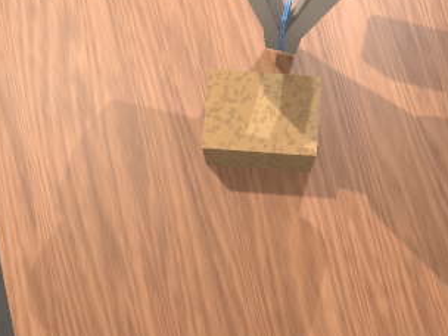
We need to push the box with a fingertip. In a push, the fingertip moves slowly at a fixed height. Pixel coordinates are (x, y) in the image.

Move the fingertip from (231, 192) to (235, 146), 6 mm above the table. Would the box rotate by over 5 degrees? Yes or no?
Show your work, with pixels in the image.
In the image, it goes mostly up.
The center of mass is at (261, 122). Projected to the push's height, it's at (261, 127).
The push's line passes left of the center of mass.
Pushing up, left of the center of mass, turns it clockwise.
Answer: Yes
